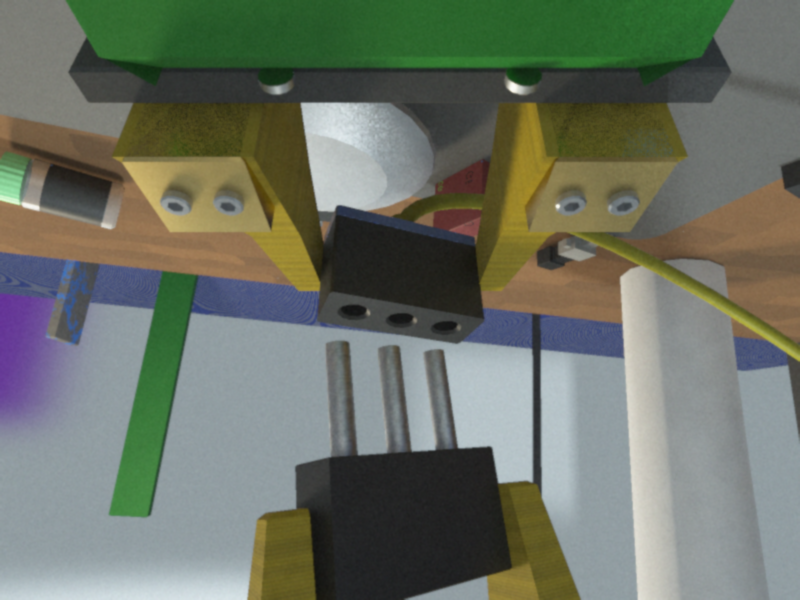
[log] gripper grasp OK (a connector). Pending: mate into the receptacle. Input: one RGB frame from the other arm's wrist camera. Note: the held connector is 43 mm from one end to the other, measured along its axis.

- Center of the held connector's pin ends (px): [388, 348]
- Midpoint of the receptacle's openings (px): [401, 320]
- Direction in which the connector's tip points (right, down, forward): [-0.11, -0.93, 0.36]
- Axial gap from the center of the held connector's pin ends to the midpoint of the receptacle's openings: 13.4 mm
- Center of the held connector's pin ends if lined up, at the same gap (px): [402, 371]
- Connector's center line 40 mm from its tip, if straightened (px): [388, 570]
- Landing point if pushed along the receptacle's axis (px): [388, 293]

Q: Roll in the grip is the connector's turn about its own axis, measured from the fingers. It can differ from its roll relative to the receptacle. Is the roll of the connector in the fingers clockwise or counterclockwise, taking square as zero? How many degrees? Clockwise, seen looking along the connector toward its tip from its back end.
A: Clockwise, 12°

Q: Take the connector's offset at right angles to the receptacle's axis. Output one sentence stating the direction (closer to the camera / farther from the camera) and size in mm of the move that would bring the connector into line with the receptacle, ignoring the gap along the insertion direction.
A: Move it 12.8 mm farther from the camera.

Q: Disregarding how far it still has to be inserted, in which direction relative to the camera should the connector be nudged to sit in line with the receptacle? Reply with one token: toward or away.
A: away

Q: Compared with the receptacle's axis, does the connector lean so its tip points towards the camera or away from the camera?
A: Towards

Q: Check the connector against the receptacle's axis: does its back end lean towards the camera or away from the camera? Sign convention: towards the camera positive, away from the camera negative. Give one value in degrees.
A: -10

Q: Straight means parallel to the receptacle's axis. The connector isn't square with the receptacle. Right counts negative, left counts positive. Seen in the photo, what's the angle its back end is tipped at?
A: -6°

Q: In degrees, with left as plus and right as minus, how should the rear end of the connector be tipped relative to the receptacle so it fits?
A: +6°

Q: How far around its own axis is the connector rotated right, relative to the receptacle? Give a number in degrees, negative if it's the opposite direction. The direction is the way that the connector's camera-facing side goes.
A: +14

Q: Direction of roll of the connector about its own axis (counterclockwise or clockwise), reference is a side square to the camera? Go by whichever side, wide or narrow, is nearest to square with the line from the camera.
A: Clockwise
